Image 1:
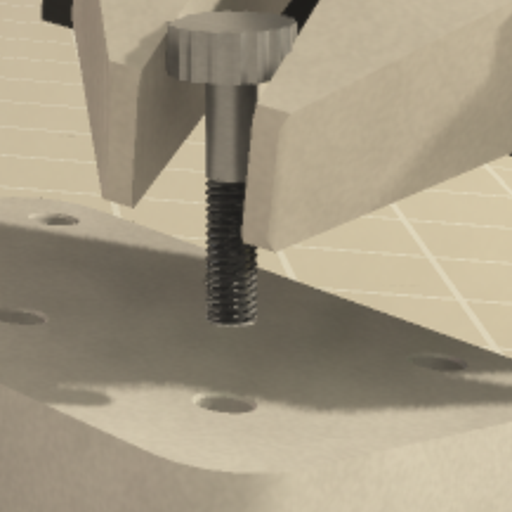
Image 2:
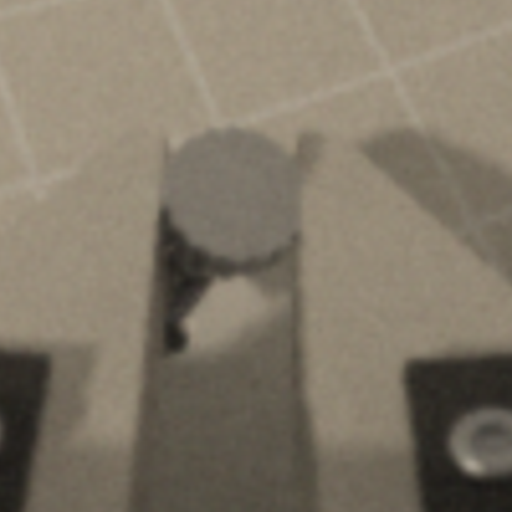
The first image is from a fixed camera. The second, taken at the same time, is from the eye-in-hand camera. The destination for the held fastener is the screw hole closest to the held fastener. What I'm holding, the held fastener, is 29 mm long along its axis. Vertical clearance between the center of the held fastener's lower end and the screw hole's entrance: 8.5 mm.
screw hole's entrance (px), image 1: [224, 402]
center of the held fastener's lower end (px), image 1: [231, 320]
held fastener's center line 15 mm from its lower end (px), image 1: [231, 165]
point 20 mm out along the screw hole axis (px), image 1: [247, 200]
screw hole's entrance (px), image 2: [164, 331]
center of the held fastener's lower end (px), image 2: [170, 300]
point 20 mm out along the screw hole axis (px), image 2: [182, 280]
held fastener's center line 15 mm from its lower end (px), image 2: [202, 249]
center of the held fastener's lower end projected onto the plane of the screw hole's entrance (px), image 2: [163, 320]
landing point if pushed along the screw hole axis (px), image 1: [221, 406]
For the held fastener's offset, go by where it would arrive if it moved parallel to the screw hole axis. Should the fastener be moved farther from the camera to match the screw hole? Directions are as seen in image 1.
Yes
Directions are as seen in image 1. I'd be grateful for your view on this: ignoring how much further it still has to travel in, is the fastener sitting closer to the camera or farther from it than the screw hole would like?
closer
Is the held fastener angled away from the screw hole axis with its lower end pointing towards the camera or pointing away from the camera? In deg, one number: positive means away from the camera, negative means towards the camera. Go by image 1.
1
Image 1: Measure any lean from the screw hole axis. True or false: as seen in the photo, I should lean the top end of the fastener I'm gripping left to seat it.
False
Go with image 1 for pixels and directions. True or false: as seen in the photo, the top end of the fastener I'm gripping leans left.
True
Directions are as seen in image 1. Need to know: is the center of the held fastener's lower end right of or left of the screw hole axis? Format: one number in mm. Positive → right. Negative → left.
0
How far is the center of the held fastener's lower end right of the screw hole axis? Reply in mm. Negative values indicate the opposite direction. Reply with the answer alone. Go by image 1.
0
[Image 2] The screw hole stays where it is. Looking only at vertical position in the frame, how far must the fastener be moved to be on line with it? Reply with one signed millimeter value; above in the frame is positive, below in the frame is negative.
-1 mm
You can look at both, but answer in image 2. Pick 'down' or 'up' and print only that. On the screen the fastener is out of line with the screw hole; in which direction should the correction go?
down
